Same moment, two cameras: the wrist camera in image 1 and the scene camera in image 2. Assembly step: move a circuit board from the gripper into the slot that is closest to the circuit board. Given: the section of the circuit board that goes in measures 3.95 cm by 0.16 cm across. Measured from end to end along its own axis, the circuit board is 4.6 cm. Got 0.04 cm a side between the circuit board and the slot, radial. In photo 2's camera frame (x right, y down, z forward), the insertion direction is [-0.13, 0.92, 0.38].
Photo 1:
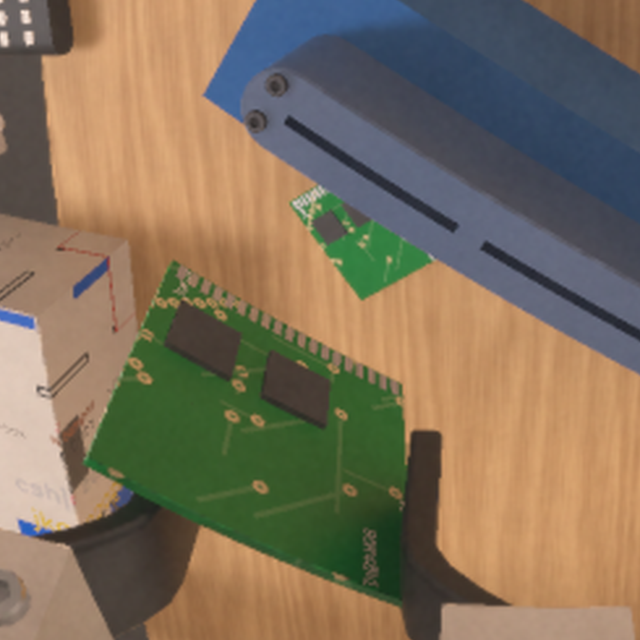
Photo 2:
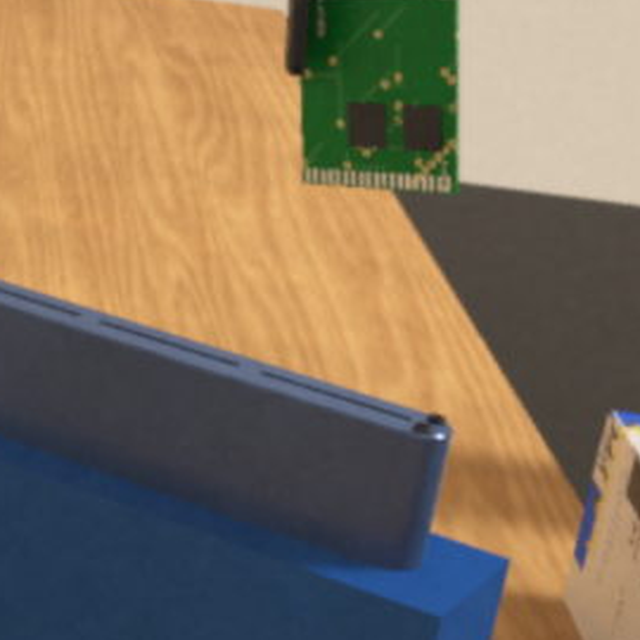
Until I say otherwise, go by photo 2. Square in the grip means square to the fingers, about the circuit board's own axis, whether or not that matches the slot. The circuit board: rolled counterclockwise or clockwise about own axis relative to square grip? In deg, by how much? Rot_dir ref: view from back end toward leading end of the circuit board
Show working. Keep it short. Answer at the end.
Across its leading end, its midline runs from (304, 183) to (456, 193)
Square in the fingers, that would run from (296, 193) to (462, 183)
So it's rolled about 31° clockwise
=> clockwise, 31°
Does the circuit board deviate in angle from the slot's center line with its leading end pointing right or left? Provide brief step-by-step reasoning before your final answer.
Leading end at (379, 188)
30 mm back along its center line: (377, 62)
If it were straight, that would be at (404, 64)
The difference has a component of 27.0 px left
At about 4.32 px/mm, that's 27.0 / 4.32 = 6.2 mm
Its back end leans asin(6.2 / 30) = 12° that way, so its leading end points right
=> right
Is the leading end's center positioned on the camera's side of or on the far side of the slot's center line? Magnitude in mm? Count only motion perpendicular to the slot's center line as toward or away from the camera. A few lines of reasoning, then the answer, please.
Photo 2: leading end at (379, 188), slot at (334, 395)
Photo 1: leading end at (286, 328), slot at (370, 175)
Let g be the gap along the axis, d the offset away from photo 2's camera, and s the offset to the right in photo 2
s ≈ 0.4 mm
In photo 2 it looks 50.6 mm out along the axis: 0.95 g + 0.32 d = 50.6
In photo 1 it looks 26.7 mm out along the axis: 0.4 g + 0.86 d + 0.31 s = 26.7
Solving: g = 50.8 mm, d = 7.3 mm
=> far side, 7.3 mm
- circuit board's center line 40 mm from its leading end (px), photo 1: (258, 510)
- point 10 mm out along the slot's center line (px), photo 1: (359, 193)
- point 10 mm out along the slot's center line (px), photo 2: (342, 357)
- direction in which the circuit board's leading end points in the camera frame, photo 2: [0.08, 0.94, 0.33]
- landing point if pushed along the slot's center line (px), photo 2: (338, 387)
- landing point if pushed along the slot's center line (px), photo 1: (362, 206)
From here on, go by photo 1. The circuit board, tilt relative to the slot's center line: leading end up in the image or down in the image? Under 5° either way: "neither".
neither
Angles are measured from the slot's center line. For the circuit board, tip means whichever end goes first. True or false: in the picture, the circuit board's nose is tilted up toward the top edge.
True
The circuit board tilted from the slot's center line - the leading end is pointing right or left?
left
